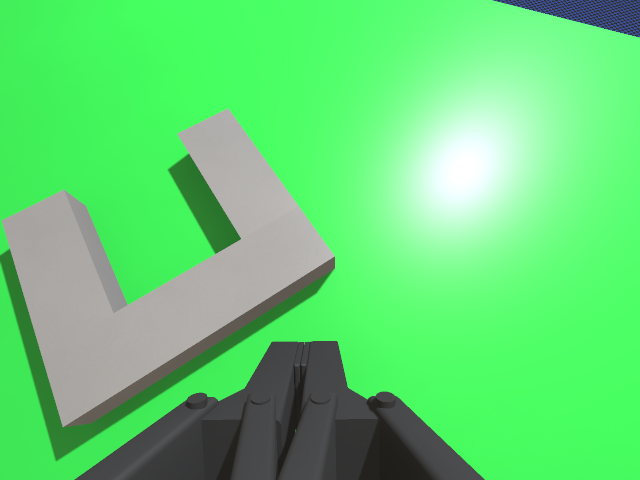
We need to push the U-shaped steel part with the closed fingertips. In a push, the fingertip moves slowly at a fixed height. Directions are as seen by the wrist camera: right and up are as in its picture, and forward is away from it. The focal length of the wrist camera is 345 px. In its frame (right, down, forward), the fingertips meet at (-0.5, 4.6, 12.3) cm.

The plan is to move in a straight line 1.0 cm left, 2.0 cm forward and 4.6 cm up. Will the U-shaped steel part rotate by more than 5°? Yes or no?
Yes

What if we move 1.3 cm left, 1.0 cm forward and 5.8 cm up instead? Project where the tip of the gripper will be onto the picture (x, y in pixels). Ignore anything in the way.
(273, 208)

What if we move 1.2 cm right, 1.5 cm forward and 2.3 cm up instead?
(336, 297)
